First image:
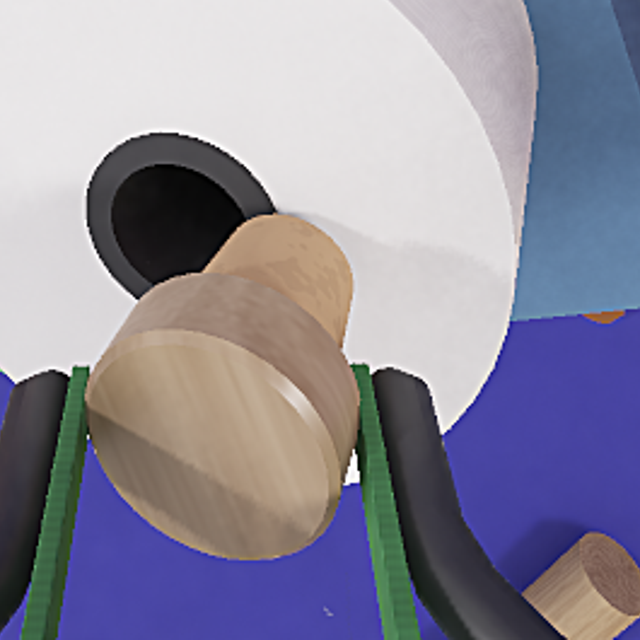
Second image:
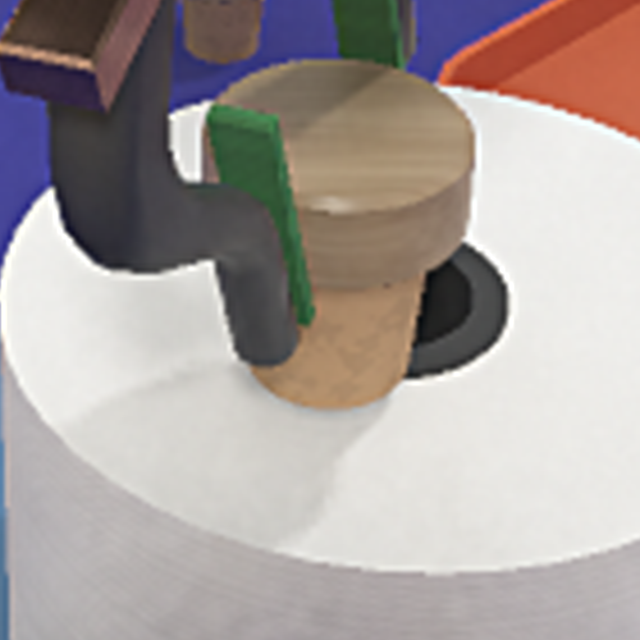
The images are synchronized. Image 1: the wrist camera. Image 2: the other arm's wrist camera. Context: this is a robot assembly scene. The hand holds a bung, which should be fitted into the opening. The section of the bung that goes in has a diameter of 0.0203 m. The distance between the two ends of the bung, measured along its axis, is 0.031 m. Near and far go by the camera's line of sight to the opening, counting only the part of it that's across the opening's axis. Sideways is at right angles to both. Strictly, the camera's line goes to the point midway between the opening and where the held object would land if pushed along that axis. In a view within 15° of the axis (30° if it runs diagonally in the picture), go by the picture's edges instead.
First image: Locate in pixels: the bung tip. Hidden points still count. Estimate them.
(288, 273)
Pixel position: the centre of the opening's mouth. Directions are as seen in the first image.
(180, 232)
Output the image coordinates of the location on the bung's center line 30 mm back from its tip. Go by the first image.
(205, 450)
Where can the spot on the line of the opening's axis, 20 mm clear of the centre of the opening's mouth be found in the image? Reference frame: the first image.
(115, 328)
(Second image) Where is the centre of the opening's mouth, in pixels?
(382, 291)
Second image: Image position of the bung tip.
(327, 358)
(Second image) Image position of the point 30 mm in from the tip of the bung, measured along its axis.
(338, 129)
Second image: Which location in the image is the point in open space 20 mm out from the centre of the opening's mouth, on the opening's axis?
(391, 147)
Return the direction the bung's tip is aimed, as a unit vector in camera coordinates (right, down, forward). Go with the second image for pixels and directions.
[0.00, 0.86, 0.52]
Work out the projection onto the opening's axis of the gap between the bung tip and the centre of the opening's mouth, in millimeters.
1.7 mm
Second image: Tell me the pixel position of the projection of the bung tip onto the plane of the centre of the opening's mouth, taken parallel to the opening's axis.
(326, 370)
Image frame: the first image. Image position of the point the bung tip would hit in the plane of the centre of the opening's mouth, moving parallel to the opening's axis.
(291, 265)
